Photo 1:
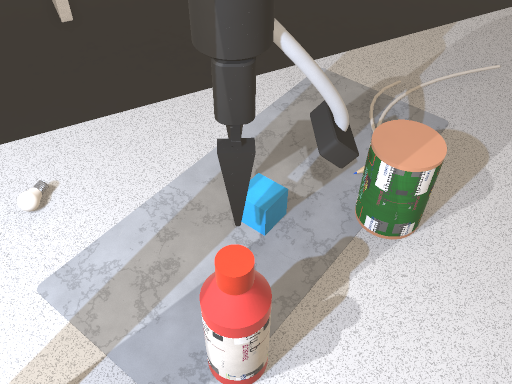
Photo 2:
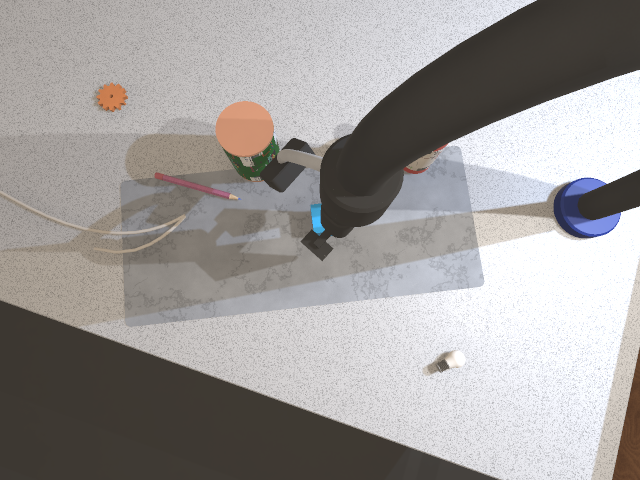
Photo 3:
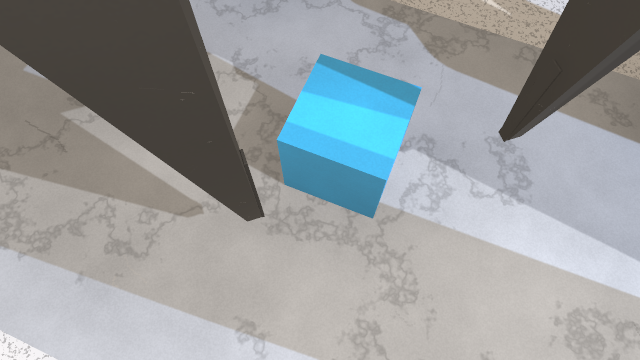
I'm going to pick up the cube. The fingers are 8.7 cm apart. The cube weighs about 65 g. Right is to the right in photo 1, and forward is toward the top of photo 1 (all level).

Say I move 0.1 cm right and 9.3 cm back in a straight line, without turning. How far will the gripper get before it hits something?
About 8.4 cm
